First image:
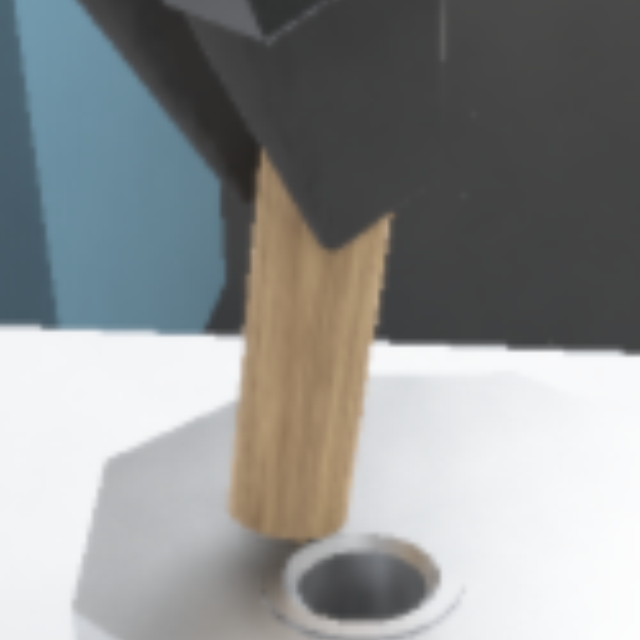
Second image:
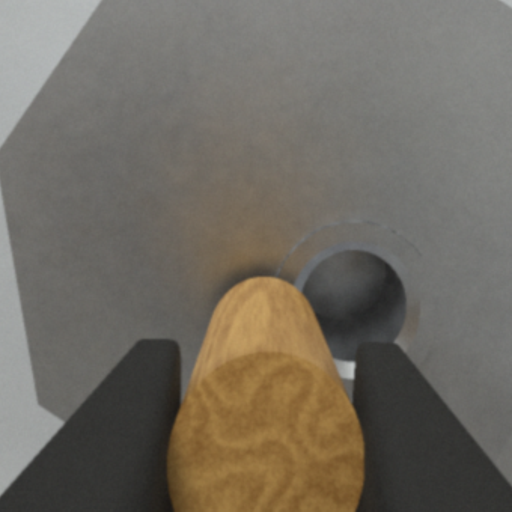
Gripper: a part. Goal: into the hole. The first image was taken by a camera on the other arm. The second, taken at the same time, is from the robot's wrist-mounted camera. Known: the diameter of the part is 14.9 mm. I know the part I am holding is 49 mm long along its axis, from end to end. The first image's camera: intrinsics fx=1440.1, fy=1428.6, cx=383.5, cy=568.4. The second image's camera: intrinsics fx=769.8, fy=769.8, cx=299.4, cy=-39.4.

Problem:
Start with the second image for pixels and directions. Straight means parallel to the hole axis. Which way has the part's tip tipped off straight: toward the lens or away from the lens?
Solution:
Away from the lens, by 10°.

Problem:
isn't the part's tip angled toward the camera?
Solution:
no

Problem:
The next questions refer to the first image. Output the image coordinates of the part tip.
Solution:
(287, 511)

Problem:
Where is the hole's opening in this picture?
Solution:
(361, 576)

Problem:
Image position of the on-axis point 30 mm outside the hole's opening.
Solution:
(360, 348)

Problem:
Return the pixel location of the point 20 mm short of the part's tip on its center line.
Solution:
(305, 359)

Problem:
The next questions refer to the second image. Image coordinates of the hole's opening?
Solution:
(354, 309)

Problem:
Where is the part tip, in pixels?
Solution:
(263, 335)

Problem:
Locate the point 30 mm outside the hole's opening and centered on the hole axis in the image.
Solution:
(393, 407)

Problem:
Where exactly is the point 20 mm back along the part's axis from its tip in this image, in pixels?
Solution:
(264, 369)

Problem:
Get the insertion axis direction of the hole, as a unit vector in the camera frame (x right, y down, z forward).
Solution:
[-0.06, 0.11, 0.99]

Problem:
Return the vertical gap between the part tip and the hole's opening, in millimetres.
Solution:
3

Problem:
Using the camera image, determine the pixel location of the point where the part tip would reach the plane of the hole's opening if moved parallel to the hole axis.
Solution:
(263, 326)

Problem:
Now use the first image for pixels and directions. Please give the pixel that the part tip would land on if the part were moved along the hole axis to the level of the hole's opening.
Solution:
(288, 532)
